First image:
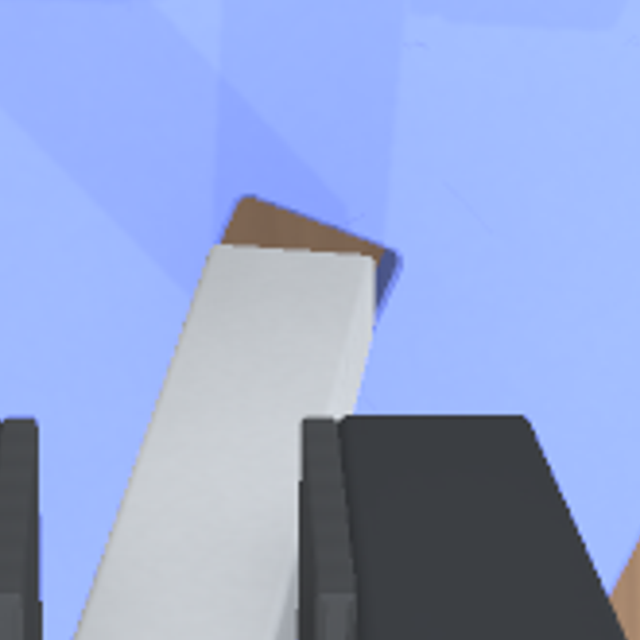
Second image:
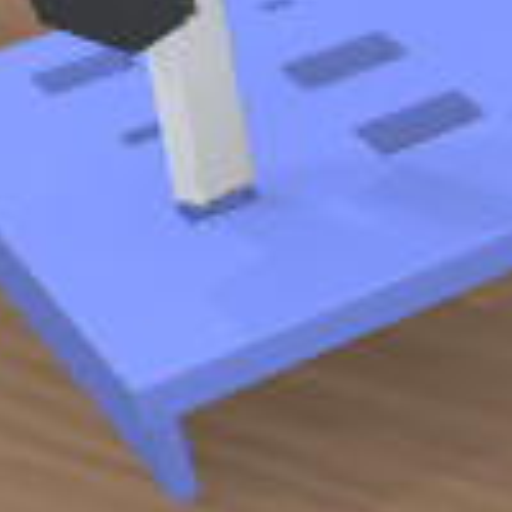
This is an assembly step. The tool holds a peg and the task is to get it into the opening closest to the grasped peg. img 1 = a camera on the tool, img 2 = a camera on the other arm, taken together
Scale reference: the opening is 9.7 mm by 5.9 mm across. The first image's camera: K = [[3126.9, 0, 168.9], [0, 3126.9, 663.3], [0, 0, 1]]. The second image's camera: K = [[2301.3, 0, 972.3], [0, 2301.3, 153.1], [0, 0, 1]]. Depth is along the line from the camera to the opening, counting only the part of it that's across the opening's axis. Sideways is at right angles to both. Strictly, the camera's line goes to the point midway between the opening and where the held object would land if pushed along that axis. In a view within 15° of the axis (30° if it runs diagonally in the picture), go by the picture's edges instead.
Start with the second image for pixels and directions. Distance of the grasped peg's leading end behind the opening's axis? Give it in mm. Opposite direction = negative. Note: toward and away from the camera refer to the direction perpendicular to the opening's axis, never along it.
+0.8
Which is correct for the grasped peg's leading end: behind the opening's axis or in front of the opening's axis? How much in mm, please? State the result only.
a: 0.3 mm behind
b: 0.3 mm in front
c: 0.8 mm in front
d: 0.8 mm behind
d
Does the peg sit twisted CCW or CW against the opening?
It sits twisted 21° CCW.
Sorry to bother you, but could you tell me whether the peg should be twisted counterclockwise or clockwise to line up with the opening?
Clockwise
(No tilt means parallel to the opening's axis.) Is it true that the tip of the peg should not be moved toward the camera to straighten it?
Yes
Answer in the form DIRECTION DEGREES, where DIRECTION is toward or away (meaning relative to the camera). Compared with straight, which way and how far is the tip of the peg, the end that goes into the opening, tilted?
toward 8
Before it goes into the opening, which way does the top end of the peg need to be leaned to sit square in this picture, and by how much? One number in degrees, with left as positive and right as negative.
3°
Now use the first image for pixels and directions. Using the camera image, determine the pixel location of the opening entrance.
x=302, y=270
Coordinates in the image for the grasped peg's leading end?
x=292, y=287
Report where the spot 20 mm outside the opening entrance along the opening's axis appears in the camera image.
x=297, y=428
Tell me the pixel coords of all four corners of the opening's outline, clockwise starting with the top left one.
x=241, y=195, x=402, y=256, x=361, y=344, x=203, y=285
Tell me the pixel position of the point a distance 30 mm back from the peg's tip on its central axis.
x=203, y=583
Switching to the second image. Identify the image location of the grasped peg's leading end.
x=215, y=192
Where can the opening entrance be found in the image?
x=217, y=201
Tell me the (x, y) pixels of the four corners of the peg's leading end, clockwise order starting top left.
x=180, y=201, x=227, y=178, x=249, y=184, x=203, y=207
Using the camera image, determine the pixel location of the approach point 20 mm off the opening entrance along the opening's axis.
x=185, y=71
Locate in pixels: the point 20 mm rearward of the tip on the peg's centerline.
x=188, y=53
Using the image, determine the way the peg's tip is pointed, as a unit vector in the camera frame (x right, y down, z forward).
[0.05, 0.92, 0.39]
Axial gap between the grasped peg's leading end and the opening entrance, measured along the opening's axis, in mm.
0.9 mm
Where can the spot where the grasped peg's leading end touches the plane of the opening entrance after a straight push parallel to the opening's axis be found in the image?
x=216, y=198
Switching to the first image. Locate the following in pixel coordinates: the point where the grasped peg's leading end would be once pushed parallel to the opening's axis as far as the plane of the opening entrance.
x=293, y=281
